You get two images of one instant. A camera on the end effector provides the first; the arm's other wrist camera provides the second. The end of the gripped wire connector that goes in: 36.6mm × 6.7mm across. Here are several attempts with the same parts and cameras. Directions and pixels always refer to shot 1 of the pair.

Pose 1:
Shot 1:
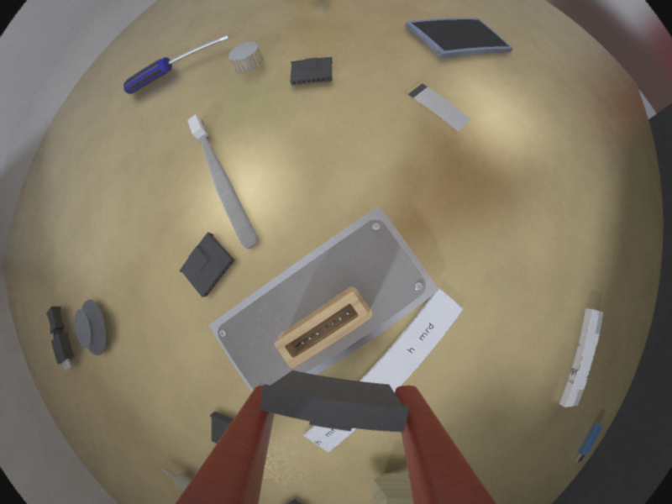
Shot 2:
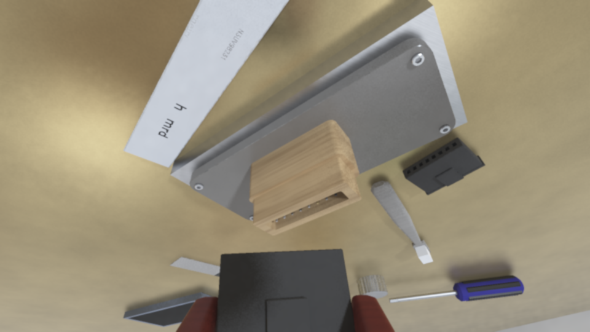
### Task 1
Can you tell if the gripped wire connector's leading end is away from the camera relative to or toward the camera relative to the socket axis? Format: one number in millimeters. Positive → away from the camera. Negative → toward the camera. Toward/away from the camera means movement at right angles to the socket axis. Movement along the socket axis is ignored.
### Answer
12.7

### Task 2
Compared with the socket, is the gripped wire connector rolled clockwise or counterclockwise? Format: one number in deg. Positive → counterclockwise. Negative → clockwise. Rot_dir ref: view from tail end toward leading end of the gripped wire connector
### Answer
-42

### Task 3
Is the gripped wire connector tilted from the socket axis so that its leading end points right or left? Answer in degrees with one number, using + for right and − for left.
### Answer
3

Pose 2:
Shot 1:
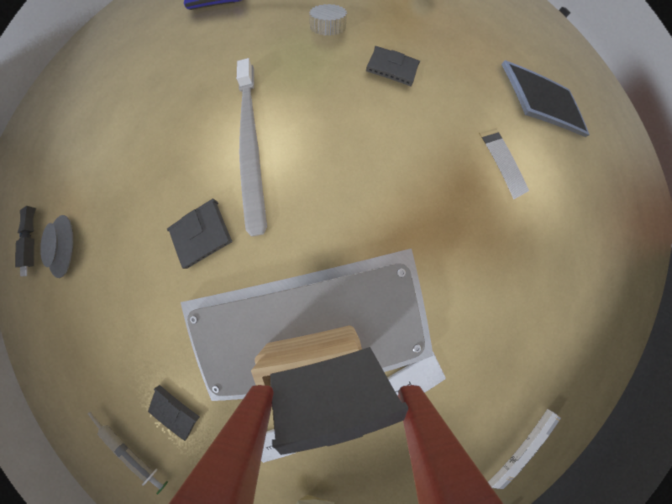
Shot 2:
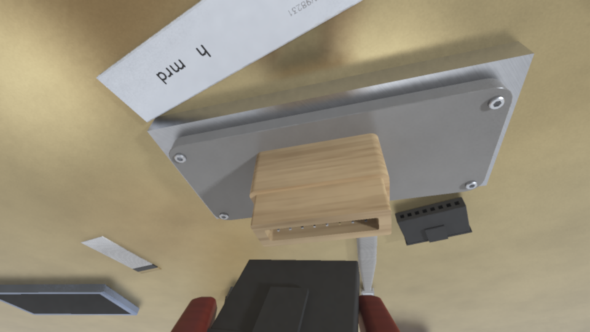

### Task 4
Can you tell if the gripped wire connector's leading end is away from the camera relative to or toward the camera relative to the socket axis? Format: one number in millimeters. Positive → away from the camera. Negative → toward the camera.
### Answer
-8.9

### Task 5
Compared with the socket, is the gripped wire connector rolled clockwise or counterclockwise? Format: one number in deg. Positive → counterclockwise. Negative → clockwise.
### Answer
0

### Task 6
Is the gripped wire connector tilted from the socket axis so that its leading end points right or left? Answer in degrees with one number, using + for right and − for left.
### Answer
-15
